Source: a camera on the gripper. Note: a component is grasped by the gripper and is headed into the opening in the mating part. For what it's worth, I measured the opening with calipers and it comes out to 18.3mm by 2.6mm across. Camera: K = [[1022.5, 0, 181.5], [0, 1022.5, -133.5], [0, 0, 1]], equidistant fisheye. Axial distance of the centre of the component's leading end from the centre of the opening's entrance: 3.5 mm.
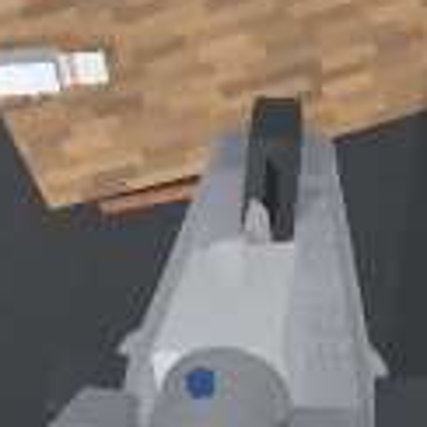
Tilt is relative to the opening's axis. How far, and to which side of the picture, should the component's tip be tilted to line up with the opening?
3° to the left

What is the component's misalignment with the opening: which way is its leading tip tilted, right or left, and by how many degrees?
Right, 3 degrees

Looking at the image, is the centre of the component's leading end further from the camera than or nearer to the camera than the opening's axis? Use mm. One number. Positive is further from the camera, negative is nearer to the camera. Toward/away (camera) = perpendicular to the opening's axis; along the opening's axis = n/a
6

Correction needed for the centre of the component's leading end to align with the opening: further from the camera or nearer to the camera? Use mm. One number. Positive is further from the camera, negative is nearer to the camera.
-6

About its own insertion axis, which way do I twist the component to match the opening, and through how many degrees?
Clockwise, through 12 degrees.

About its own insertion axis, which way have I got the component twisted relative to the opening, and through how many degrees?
Counterclockwise, through 12 degrees.
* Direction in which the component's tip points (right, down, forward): [0.16, -0.02, 0.99]
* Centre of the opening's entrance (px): [269, 204]
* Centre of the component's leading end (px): [265, 240]
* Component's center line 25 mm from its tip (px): [251, 299]
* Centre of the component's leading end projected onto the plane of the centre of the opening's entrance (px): [266, 233]
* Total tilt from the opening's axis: 3 deg
